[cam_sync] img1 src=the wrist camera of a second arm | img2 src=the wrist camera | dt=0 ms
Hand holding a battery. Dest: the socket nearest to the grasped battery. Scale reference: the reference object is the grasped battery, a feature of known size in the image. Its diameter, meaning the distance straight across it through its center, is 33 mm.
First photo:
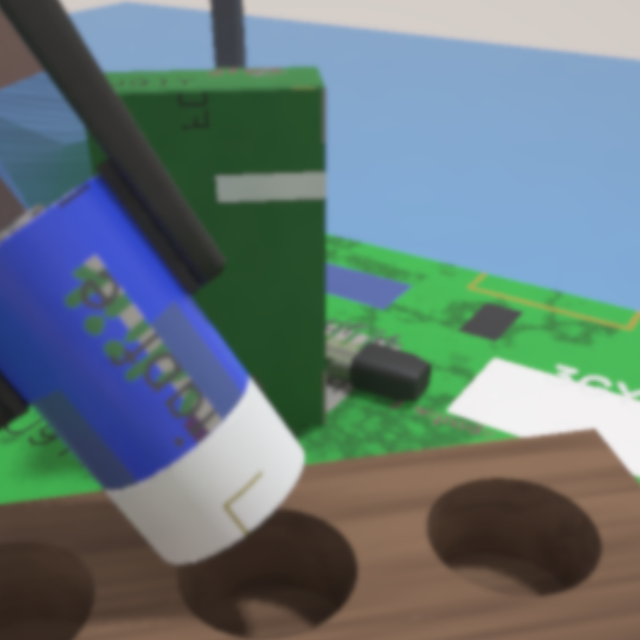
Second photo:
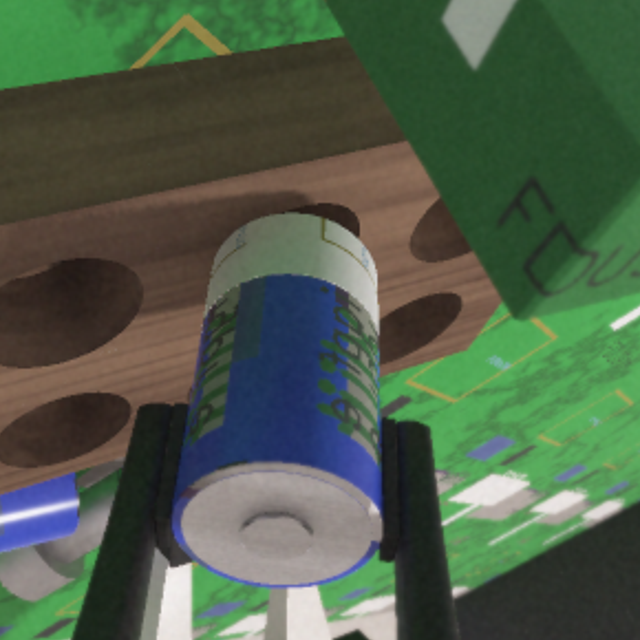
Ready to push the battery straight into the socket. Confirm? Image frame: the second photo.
Not yet. Tilt the battery's tail end 19 deg right and 28 deg away from the camera, pivoting on its tip. Shift the battery 0.9 mm right and 9.6 mm away from the camera. Then push it straight in.
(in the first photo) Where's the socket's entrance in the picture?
[267, 568]
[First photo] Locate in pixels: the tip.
[232, 501]
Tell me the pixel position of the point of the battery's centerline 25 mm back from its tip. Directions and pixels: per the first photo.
[151, 400]
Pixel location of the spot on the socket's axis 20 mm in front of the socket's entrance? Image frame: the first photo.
[263, 487]
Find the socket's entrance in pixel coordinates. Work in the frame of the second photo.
[286, 260]
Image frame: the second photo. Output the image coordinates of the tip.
[294, 283]
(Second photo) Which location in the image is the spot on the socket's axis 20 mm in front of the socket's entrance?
[326, 337]
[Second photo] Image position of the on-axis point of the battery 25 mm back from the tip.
[287, 371]
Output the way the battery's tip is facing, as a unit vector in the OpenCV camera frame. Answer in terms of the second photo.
[0.05, -0.78, 0.63]
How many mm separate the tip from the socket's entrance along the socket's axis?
10.8 mm
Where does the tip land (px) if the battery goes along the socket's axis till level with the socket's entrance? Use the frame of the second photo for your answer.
[272, 241]
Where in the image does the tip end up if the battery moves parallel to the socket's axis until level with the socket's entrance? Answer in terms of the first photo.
[235, 542]
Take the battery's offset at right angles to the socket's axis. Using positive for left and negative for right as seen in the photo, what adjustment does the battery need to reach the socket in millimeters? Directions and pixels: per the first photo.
-5.8 mm
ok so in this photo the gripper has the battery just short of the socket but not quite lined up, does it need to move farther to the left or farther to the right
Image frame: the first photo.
farther to the right
